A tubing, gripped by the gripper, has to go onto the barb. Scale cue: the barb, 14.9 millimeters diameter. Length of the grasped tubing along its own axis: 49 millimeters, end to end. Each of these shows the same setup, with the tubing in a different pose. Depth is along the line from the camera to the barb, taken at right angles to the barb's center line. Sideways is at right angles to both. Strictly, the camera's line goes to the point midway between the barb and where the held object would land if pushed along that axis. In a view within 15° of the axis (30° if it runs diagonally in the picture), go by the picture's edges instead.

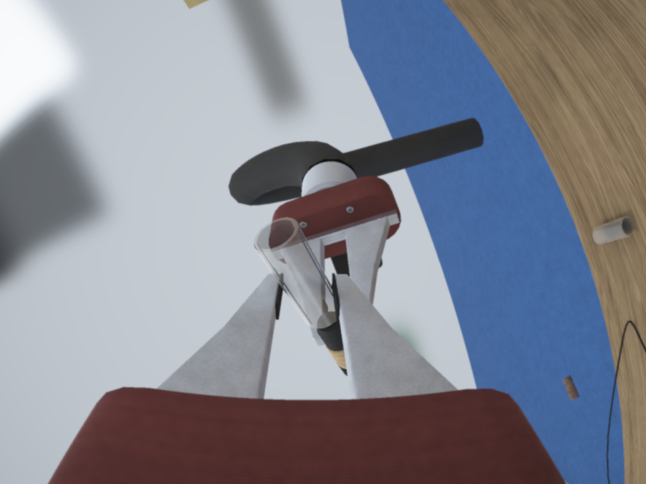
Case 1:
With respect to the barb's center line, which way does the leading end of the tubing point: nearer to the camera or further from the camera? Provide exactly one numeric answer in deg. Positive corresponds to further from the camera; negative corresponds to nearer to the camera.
0
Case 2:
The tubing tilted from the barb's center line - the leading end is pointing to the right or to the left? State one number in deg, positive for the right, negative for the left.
0
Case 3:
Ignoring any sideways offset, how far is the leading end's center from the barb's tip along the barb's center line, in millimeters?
7.6 mm

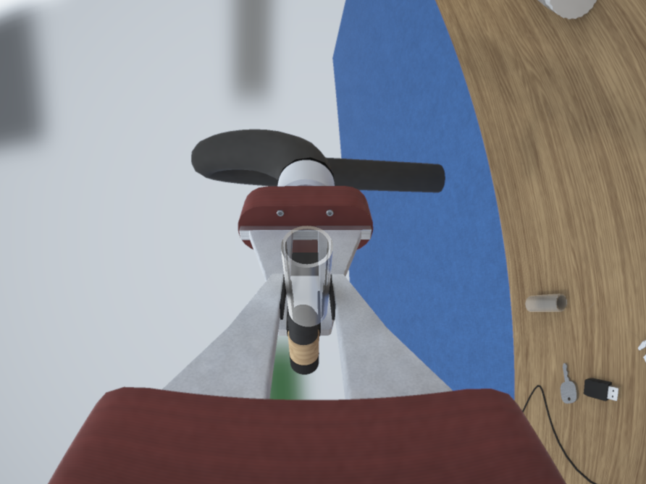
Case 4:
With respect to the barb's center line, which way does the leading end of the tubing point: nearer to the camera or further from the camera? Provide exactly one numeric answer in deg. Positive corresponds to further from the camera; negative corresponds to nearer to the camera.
13
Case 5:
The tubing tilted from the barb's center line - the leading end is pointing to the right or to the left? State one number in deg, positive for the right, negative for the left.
0
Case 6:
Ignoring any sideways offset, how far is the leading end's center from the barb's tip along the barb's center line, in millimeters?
3.1 mm

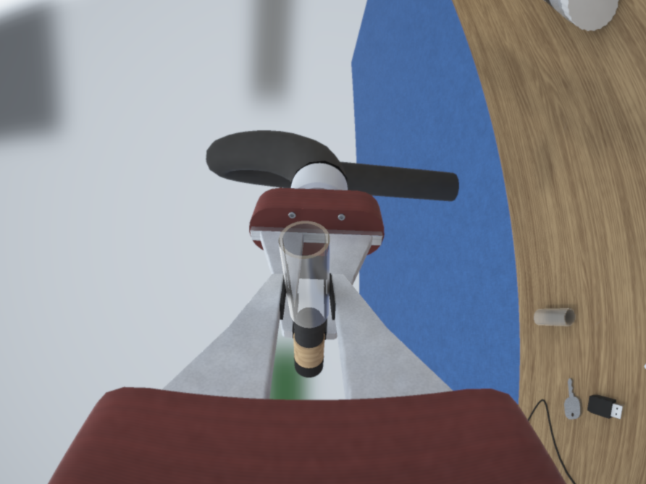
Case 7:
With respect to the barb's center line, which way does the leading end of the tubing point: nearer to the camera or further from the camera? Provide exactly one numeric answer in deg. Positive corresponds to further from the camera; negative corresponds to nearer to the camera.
9
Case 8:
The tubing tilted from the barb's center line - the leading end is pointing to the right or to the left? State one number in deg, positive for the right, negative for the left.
2
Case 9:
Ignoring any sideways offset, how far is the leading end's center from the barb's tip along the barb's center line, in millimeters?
4.1 mm

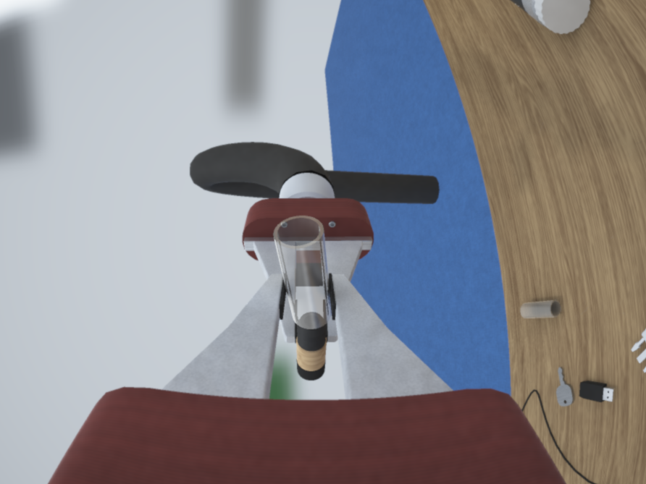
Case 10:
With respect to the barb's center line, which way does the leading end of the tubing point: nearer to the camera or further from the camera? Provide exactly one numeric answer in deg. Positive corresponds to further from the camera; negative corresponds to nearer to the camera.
4
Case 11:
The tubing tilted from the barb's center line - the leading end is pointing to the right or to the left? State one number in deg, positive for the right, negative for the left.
6
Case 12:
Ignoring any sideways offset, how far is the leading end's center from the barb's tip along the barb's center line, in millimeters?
11.2 mm

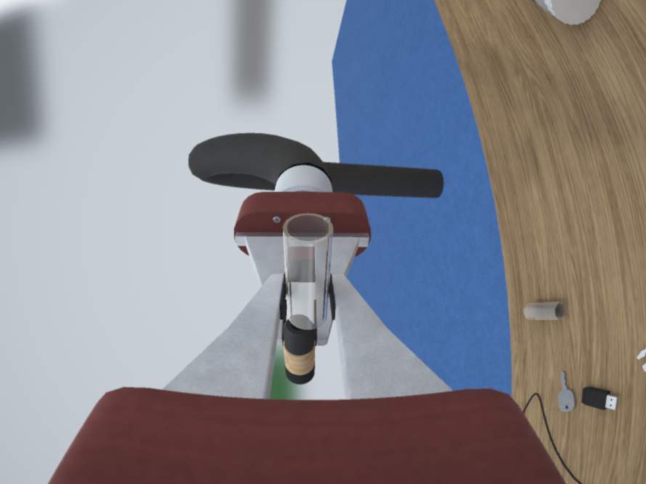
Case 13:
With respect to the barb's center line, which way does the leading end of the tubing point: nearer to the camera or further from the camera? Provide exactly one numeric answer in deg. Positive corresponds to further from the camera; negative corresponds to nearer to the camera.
0
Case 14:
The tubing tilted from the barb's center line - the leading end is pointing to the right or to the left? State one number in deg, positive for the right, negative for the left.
0
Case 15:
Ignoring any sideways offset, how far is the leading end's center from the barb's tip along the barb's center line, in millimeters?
4.8 mm

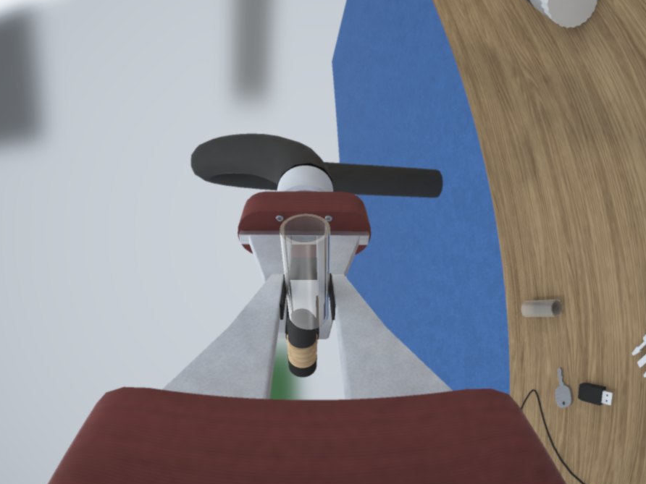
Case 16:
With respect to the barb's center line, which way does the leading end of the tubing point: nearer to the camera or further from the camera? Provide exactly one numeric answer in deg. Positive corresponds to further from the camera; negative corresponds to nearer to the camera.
1
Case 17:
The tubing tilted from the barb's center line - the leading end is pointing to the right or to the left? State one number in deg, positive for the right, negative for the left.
2
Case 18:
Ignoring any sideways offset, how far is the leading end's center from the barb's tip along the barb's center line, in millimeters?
8.4 mm
